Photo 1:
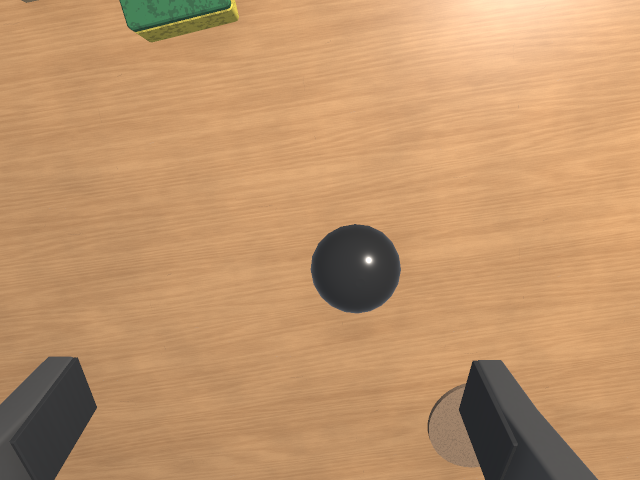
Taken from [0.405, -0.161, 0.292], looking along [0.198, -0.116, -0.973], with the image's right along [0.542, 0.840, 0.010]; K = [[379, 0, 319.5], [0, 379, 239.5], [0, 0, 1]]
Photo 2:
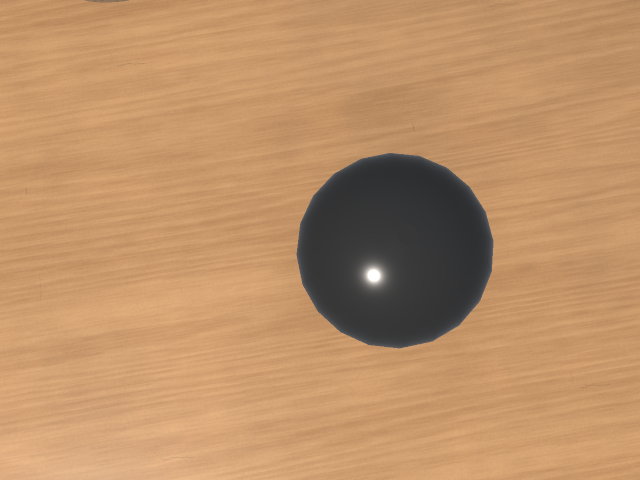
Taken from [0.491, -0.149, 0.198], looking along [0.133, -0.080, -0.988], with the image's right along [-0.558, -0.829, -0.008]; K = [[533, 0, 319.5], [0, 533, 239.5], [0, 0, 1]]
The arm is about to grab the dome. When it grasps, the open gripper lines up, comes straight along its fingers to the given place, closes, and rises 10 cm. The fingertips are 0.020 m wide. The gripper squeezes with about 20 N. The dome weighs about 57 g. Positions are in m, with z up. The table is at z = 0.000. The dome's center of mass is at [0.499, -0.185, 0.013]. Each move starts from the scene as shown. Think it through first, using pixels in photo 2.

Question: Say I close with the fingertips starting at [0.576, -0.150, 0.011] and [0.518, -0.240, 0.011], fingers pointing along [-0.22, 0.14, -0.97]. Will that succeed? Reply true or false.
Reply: Open fingertips: [197, 127] and [490, 121]
Their height above the table: 0.011 m
Way in: clear.
Between the pads: nothing. They close 0.003 m to the side of it.
Answer: false

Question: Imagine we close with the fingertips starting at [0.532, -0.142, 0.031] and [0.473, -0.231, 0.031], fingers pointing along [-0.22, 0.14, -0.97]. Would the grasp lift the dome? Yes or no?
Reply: Open fingertips: [233, 227] and [570, 225]
Their height above the table: 0.031 m
Way in: clear.
The fingers overlap it by 0.005 m from their tips.
They meet a corner or a slope.
That's too steep for friction to hold.
Answer: No
